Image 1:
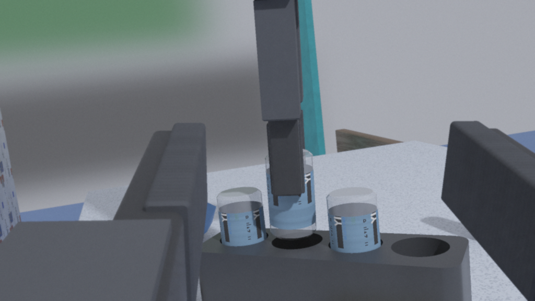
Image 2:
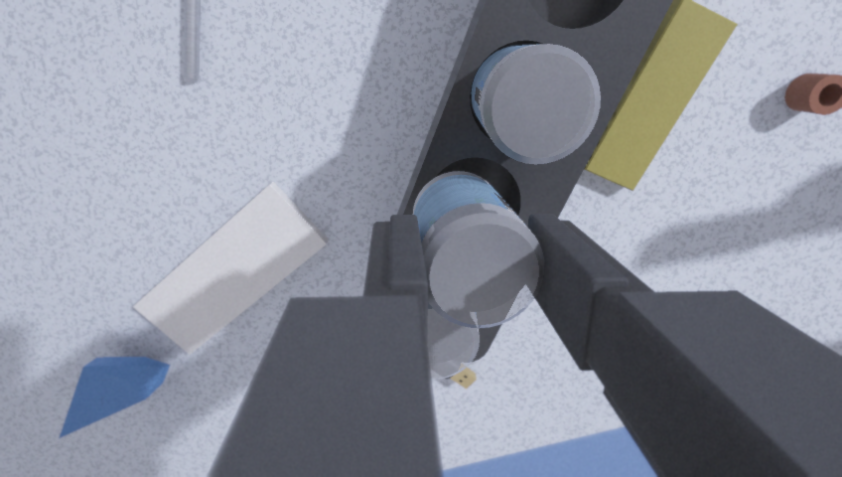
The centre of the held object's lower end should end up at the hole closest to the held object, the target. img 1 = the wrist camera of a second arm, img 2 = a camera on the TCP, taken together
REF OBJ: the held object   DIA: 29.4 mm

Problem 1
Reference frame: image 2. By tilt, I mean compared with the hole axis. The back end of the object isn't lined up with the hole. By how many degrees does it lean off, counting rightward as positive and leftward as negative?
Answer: +5°

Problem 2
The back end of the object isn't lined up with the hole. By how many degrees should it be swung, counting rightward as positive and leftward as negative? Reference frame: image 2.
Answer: -5°

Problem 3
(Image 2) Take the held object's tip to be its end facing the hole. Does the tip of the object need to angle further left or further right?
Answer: Further right

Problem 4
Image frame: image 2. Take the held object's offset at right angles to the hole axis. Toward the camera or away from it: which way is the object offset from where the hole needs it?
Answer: Away

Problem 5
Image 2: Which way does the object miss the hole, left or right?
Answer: left

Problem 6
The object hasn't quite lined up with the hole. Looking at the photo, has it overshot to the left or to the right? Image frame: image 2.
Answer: It has overshot to the left.
